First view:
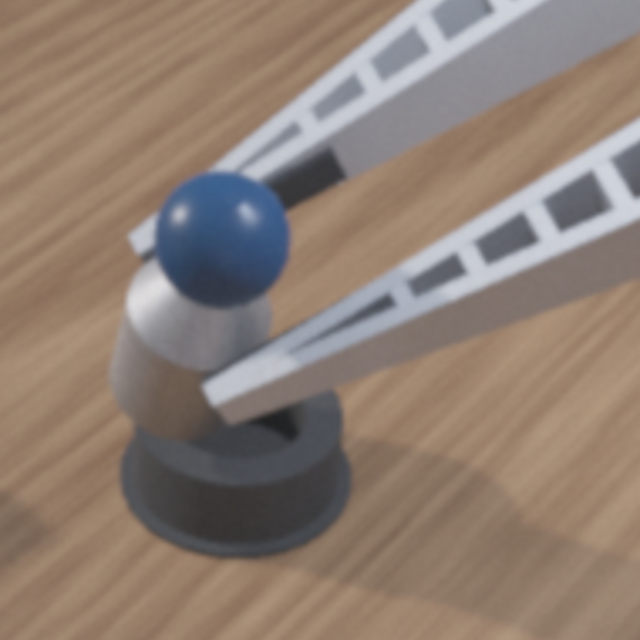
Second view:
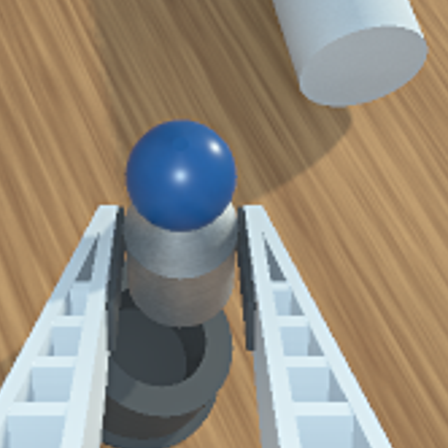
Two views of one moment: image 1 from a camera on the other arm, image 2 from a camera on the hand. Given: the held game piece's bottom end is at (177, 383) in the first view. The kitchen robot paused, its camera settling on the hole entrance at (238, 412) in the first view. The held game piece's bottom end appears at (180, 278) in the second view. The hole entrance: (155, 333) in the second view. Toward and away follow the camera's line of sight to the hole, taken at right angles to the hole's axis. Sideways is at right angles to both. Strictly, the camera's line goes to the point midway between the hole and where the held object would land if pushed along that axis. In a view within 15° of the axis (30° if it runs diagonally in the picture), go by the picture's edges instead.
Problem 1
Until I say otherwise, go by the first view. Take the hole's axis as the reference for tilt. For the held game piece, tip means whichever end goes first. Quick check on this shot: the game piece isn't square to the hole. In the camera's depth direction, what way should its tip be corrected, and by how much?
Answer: Toward the camera, 17.2°

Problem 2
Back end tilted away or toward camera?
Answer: toward

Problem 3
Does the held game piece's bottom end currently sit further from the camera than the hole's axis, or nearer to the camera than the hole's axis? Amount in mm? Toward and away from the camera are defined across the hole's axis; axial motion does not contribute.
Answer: nearer, 1.4 mm

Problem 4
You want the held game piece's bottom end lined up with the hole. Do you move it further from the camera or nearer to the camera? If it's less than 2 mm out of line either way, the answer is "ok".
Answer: ok
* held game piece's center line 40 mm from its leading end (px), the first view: (230, 213)
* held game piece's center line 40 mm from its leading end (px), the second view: (180, 155)
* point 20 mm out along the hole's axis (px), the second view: (193, 284)
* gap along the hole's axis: 6.4 mm
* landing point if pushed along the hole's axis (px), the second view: (169, 294)
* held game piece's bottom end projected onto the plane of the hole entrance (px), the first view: (177, 416)
